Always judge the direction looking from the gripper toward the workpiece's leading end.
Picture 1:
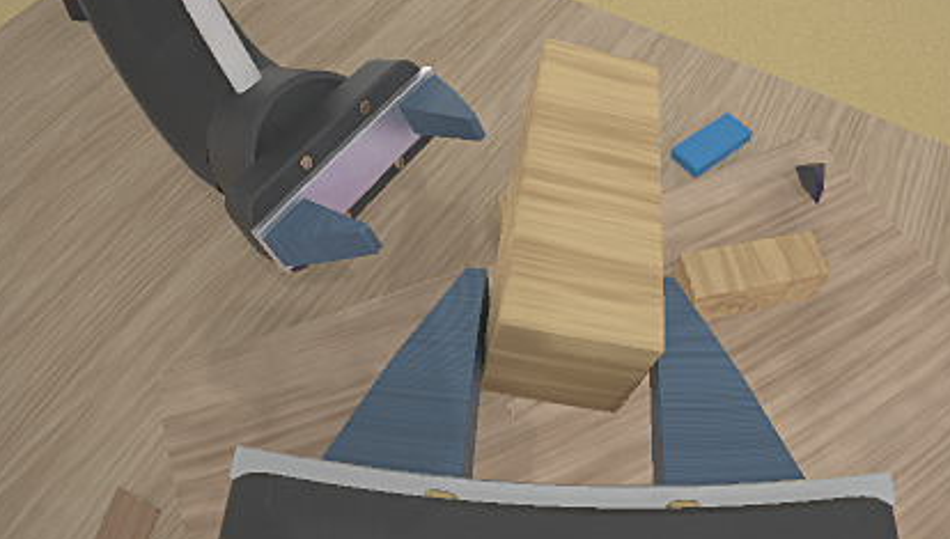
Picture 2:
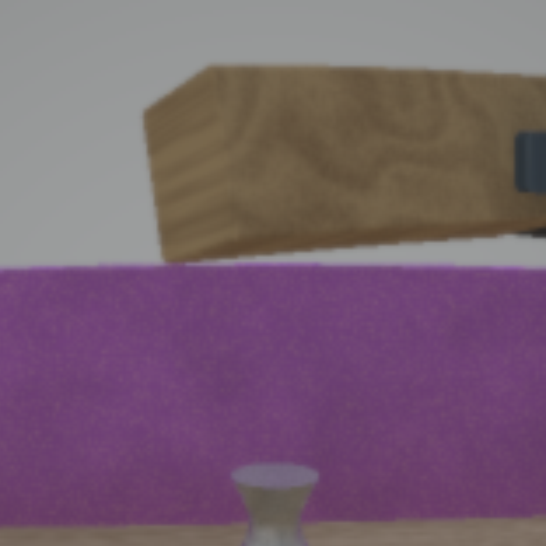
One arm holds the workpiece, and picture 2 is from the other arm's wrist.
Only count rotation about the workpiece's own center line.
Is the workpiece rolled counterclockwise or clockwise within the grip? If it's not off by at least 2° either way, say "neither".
Clockwise
